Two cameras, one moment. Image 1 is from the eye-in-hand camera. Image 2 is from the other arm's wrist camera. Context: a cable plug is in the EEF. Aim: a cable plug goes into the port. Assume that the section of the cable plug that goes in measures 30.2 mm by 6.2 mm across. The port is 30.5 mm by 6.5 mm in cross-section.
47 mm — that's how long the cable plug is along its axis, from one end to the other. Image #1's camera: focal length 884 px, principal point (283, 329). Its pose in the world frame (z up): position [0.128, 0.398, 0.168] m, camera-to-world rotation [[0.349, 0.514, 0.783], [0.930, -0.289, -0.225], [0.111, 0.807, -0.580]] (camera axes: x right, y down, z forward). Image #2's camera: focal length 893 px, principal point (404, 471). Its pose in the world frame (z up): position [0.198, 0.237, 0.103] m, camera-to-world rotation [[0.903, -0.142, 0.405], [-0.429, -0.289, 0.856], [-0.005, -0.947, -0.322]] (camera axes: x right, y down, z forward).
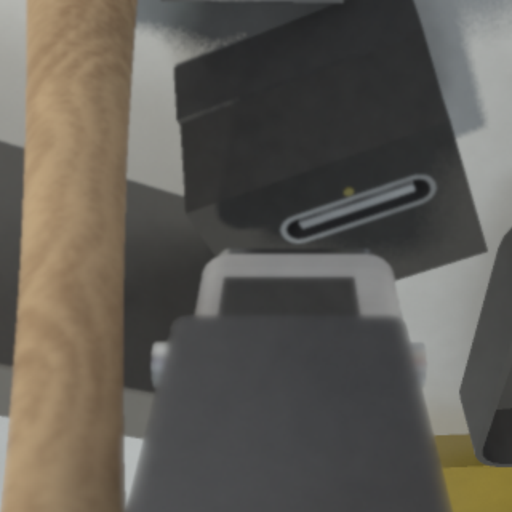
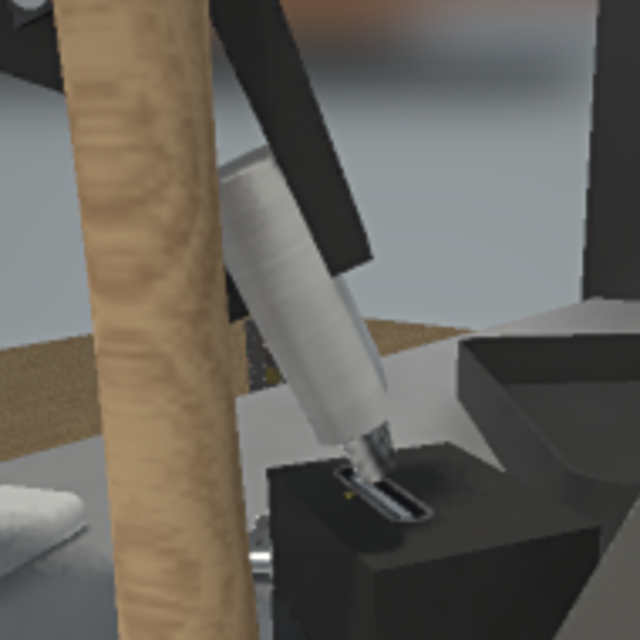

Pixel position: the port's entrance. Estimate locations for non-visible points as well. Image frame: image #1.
(357, 209)

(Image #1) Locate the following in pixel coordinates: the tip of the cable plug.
(297, 262)

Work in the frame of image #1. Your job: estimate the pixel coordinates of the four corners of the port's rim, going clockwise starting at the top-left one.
(282, 223), (426, 174), (433, 195), (293, 242)

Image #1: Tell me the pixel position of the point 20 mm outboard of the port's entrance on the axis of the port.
(374, 286)

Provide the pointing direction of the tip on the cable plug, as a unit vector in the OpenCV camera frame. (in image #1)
[0.01, -0.51, 0.86]

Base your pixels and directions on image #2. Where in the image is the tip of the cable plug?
(373, 441)

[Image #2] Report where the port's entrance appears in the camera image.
(379, 491)

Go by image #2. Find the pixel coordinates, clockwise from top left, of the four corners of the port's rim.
(333, 470), (364, 465), (432, 515), (398, 521)

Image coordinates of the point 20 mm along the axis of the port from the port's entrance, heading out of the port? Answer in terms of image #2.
(378, 385)

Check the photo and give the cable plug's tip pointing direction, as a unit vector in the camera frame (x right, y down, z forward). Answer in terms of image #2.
[0.39, 0.82, 0.43]

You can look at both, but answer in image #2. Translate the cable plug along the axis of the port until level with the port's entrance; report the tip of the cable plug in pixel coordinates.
(375, 519)

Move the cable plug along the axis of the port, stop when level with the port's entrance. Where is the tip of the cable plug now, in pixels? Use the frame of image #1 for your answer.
(289, 209)

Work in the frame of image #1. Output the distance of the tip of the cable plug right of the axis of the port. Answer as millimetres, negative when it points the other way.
-13.5

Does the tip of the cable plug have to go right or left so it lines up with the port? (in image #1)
Right

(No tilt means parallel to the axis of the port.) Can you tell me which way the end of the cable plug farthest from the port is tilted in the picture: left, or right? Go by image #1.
Left

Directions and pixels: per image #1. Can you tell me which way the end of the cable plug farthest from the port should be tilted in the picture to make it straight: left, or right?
Right

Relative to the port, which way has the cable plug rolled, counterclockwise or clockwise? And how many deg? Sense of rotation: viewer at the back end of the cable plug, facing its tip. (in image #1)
22° clockwise

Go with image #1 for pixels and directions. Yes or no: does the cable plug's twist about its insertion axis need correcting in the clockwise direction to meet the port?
No

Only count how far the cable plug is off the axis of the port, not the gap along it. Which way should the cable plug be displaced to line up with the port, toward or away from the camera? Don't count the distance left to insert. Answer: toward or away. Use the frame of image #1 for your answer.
away

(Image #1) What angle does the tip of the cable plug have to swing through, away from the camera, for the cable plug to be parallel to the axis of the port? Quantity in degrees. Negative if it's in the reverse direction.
-24

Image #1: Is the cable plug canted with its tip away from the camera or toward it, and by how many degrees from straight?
Tip away from the camera, 24°
